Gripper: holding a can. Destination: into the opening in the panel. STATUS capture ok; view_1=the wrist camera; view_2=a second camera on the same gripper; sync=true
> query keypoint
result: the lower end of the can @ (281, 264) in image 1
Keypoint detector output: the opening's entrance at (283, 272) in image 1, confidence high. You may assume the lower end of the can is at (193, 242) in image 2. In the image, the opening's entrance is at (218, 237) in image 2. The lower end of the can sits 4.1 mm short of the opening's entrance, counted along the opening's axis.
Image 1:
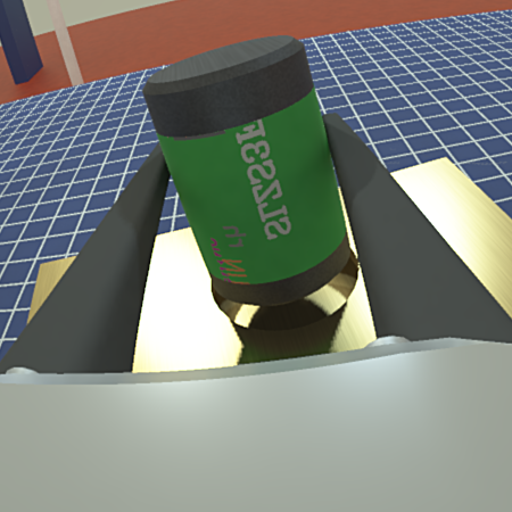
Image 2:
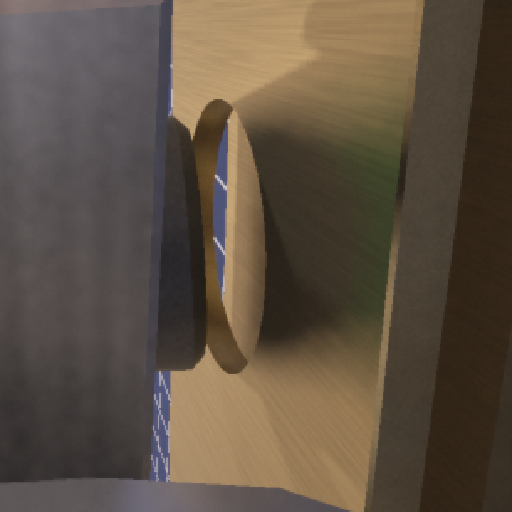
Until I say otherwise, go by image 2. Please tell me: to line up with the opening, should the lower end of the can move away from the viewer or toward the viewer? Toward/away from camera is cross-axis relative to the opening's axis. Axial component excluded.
Away

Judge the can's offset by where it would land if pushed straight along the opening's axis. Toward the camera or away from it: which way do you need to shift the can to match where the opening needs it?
Away

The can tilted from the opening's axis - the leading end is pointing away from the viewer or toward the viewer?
Toward

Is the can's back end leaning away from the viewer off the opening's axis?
Yes

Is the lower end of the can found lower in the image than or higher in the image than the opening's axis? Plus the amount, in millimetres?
Lower, 0.5 mm
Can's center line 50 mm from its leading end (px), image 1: (230, 92)
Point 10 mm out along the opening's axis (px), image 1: (278, 246)
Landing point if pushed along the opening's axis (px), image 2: (220, 240)
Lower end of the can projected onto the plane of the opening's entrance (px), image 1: (283, 275)
